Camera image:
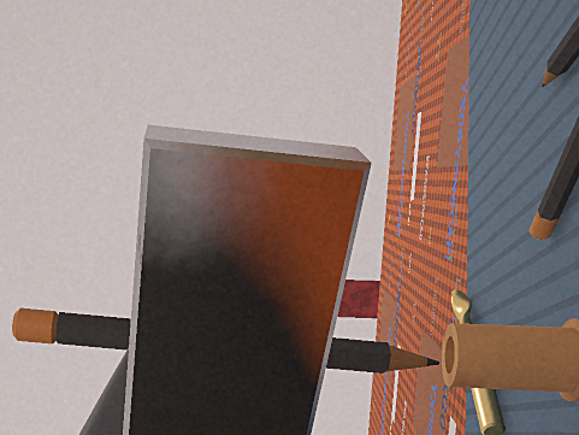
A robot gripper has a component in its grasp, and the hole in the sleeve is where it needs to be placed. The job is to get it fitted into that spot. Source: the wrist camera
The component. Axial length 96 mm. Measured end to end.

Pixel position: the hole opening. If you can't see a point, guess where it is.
(449, 355)
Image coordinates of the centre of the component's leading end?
(438, 363)
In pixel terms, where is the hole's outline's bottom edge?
(448, 373)
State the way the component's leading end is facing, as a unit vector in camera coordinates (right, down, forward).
[0.99, 0.09, 0.05]
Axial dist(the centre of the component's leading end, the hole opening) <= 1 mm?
no
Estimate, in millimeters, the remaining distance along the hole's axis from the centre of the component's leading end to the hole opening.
3 mm
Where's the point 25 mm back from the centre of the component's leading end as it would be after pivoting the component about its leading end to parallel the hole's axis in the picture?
(327, 358)
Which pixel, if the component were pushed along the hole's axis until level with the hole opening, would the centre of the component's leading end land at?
(454, 363)
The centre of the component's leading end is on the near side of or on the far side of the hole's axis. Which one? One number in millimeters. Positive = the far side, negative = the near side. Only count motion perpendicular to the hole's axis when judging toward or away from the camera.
-5
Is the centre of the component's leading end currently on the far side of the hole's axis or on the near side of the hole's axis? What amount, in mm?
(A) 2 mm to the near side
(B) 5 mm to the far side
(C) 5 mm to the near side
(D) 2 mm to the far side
C
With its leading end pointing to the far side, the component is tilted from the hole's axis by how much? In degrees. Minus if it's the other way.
10
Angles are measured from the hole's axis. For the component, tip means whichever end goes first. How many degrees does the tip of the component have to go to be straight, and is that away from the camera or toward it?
10°, toward the camera
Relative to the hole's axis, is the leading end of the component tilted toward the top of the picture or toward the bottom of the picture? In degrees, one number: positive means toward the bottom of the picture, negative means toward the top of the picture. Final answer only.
3
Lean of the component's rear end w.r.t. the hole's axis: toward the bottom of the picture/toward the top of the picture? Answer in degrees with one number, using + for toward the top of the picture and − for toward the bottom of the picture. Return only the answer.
3
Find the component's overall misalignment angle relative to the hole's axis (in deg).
10°
